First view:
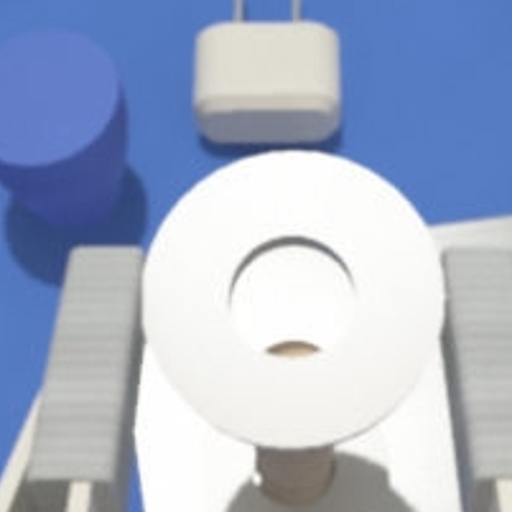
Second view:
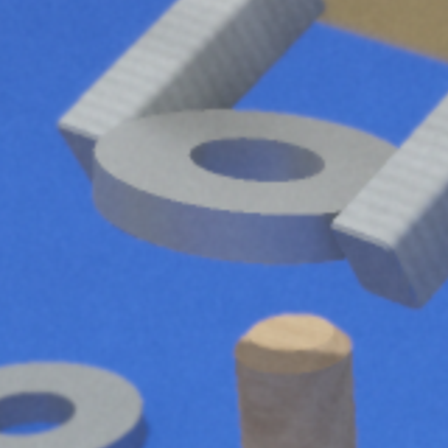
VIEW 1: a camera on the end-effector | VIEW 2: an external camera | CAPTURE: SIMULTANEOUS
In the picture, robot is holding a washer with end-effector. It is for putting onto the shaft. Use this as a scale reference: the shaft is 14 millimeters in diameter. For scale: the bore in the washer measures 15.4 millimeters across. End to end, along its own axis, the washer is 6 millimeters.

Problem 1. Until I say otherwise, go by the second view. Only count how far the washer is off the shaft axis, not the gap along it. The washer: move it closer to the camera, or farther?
Farther
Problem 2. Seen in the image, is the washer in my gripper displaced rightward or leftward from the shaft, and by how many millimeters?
Leftward, 3.4 mm
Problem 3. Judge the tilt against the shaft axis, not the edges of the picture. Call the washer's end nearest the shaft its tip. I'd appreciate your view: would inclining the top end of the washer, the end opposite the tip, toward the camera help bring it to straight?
Yes
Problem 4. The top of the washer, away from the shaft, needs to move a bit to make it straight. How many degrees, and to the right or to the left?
7° to the left
